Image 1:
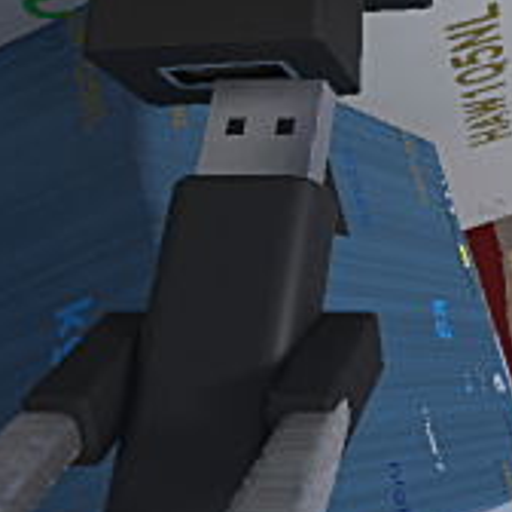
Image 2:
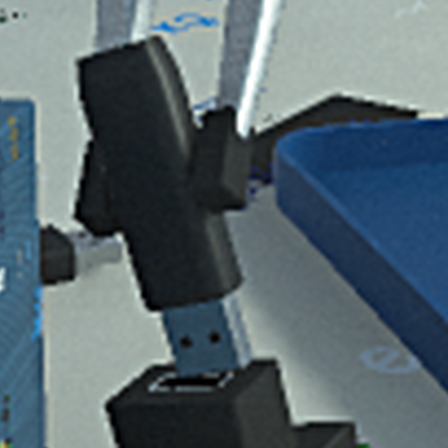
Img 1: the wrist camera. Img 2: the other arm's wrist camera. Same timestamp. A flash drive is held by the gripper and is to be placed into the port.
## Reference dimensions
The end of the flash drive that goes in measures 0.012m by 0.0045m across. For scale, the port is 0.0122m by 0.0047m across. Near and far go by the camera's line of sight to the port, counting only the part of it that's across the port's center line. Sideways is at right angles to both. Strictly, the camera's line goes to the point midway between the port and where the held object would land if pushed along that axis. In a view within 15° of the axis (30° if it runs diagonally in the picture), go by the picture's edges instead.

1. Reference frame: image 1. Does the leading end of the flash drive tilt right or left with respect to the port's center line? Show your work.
Leading end at x=277, y=86
30 mm back along its center line: x=227, y=363
If it were straight, that would be at x=259, y=365
The difference has a component of 32.1 px left
At about 10.88 px/mm, that's 32.1 / 10.88 = 3.0 mm
Its rear end leans asin(3.0 / 30) = 6° that way, so its leading end points right
Answer: Right

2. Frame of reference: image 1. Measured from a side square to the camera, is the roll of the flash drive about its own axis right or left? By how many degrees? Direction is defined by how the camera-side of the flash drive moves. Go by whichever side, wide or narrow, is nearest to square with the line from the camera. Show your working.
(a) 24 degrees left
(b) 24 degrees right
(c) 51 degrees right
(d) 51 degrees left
Across its leading end, its midline runs from x=222, y=86 to x=331, y=86
Square to the camera, that would run from x=218, y=76 to x=333, y=94
So it's rolled about 24° left
Answer: a

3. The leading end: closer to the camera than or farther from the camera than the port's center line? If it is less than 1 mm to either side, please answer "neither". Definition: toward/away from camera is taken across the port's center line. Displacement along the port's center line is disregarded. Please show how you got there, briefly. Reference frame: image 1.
Image 1: leading end at x=277, y=86, port at x=230, y=74
Image 2: leading end at x=216, y=369, port at x=190, y=381
Let g be the gap along the axis, d the offset away from image 1's camera, and s the offset to the right in image 1
s ≈ 4.8 mm
In image 1 it looks 0.9 mm out along the axis: 0.93 g + 0.36 d - 0.01 s = 0.9
In image 2 it looks 4.5 mm across the axis (right is positive): -0.81 d + 0.58 s = 4.5
Solving: g = 1.8 mm, d = -2.1 mm
Answer: Closer

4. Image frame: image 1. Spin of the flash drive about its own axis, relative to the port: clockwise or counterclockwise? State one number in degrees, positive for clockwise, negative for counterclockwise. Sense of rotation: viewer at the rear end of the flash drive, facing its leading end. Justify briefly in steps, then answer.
Across its leading end, its midline runs from x=222, y=86 to x=331, y=86
Matched to the port, that would run from x=222, y=85 to x=331, y=86
So it's rolled about 2° counterclockwise
Answer: -2

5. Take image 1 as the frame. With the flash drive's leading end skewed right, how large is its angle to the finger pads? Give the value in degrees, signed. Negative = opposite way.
0

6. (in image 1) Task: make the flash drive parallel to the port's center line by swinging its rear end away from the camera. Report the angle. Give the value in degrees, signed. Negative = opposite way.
+2

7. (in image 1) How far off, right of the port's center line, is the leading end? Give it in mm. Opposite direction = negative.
+4.8

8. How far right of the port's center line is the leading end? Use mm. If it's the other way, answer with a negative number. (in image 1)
+4.8
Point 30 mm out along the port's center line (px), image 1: x=208, y=351
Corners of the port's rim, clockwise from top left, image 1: x=165, y=70, x=279, y=63, x=293, y=78, x=183, y=85
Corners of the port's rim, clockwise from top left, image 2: x=151, y=389, x=165, y=377, x=229, y=374, x=216, y=386
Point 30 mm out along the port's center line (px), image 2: x=142, y=205
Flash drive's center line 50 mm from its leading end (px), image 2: x=124, y=67
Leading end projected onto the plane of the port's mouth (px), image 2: x=219, y=379
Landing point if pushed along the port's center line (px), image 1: x=278, y=70
